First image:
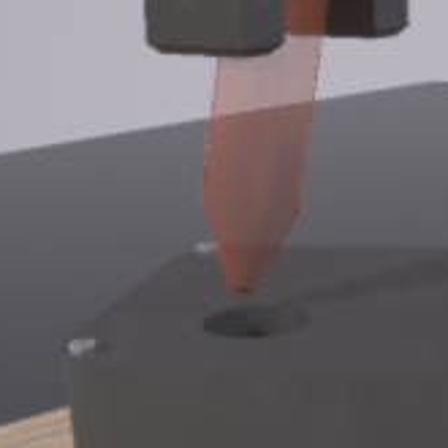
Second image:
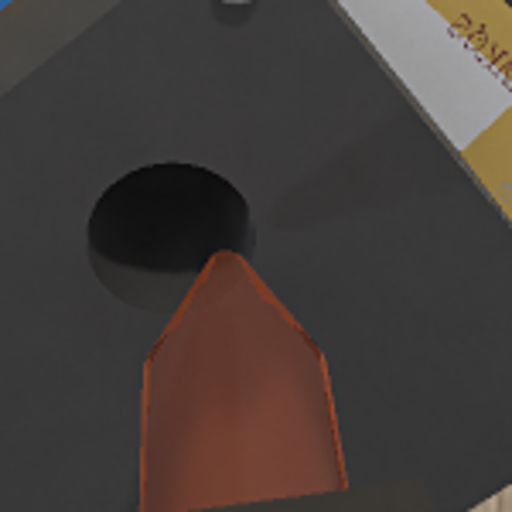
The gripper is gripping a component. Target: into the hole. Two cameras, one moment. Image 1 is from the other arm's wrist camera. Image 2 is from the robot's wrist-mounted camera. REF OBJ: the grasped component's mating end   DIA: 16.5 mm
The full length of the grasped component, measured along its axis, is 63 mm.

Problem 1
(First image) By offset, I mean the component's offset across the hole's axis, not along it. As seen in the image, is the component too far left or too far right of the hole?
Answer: Too far left
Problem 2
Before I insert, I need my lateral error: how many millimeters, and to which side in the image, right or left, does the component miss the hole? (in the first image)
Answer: 2.2 mm, left
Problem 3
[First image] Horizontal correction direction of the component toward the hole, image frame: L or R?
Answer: R
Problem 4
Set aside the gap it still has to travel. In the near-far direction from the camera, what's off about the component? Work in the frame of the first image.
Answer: It's too far from the camera.
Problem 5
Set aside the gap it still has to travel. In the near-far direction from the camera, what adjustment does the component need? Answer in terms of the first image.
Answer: Move it nearer the camera.
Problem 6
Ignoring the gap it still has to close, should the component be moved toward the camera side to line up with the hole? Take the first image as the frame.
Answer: Yes
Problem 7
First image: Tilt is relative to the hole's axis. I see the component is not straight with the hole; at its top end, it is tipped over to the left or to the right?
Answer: It is tipped to the right.
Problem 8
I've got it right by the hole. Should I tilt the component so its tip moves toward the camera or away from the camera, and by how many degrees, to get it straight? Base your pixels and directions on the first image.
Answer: Tip away from the camera, 3°
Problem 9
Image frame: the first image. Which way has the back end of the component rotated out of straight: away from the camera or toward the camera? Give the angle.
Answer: Away from the camera, 3°
